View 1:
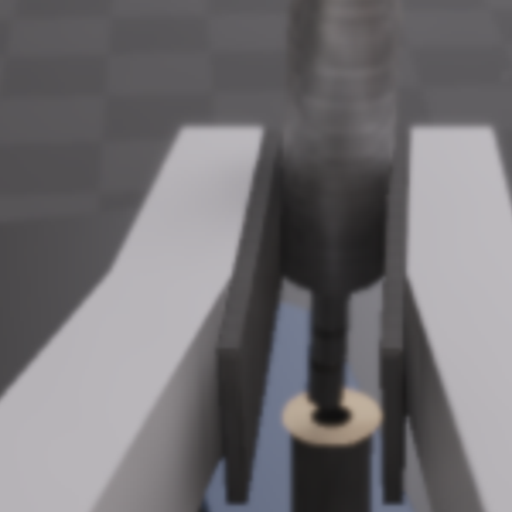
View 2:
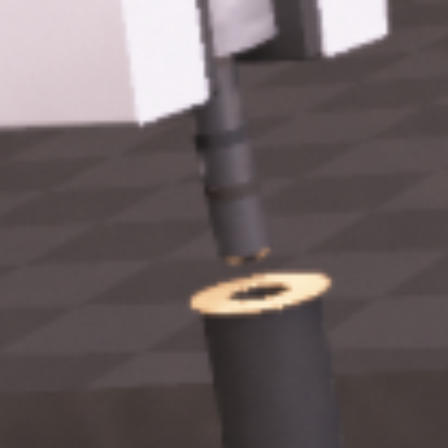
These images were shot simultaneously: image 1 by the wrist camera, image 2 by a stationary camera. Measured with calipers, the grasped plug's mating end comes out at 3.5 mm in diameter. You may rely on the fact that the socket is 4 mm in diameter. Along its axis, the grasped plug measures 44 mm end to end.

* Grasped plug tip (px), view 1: (325, 401)
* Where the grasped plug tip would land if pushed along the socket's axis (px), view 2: (251, 290)
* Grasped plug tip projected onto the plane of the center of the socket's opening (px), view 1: (324, 422)
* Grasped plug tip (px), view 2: (246, 257)
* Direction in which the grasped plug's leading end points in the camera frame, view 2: [0.23, 0.94, 0.27]
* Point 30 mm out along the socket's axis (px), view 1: (333, 114)
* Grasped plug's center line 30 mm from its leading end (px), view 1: (341, 98)

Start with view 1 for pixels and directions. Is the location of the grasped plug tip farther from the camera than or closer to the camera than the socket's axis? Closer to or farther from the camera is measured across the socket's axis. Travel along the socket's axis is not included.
Closer

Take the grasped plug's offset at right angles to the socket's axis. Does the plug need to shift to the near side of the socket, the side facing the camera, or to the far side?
far

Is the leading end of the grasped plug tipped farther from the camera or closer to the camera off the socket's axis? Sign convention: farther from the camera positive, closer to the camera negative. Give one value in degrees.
1

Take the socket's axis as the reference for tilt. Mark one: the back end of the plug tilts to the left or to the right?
right

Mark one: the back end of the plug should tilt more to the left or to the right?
left
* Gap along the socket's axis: 2 mm
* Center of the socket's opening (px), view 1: (331, 416)
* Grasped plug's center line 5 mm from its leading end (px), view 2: (231, 182)
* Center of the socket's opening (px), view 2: (259, 293)

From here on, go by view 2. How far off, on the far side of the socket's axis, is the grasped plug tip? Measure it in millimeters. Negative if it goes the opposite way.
1

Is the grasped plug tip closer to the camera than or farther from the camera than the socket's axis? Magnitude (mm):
Farther, 1 mm
